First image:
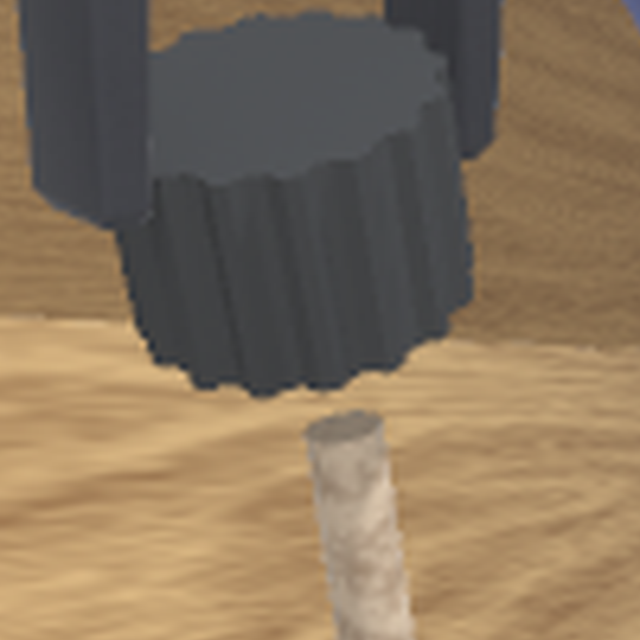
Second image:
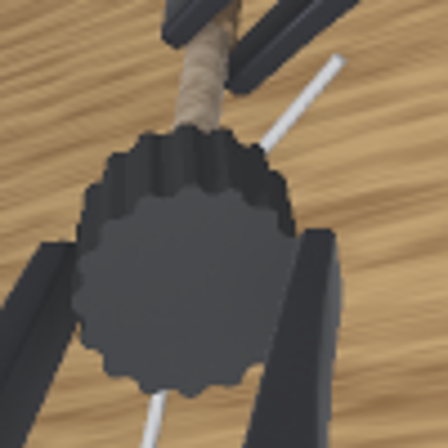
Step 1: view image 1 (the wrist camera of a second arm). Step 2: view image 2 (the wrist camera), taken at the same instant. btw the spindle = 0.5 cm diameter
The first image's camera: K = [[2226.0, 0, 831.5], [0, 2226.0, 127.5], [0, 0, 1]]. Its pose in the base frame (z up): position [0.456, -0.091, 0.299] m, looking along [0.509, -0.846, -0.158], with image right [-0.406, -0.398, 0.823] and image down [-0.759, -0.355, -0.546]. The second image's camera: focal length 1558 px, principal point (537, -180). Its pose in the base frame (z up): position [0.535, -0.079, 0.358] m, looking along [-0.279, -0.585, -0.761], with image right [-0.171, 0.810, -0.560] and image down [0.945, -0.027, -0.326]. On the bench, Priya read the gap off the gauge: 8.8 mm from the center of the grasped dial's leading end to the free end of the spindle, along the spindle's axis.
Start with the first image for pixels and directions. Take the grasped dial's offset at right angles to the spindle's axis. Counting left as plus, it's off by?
0.9 mm

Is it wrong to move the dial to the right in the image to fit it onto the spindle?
No

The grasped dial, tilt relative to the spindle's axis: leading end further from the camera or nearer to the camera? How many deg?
13° further

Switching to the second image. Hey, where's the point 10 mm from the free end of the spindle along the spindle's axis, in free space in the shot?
(182, 214)

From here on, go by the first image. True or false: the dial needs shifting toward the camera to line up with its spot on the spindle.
True

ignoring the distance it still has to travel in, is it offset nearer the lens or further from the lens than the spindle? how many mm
further from the lens, 1.5 mm

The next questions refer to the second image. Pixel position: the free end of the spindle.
(191, 157)

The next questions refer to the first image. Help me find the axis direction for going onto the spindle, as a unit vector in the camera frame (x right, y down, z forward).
[0.07, 0.95, 0.30]

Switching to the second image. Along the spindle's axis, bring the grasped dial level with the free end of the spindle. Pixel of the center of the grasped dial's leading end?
(193, 171)

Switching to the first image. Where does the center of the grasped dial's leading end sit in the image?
(308, 296)

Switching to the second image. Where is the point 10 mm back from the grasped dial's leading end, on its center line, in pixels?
(189, 266)

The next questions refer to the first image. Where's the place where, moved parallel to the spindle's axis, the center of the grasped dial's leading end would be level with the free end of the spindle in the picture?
(327, 420)

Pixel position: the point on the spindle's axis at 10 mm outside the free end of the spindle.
(322, 284)

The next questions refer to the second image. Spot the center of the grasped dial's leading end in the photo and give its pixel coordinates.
(186, 221)

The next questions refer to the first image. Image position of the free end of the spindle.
(343, 427)

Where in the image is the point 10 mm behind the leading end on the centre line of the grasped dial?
(284, 165)

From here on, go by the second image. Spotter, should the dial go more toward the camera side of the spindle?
Yes

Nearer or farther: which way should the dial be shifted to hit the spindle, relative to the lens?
Nearer

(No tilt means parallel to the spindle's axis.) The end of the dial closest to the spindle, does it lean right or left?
It leans left.
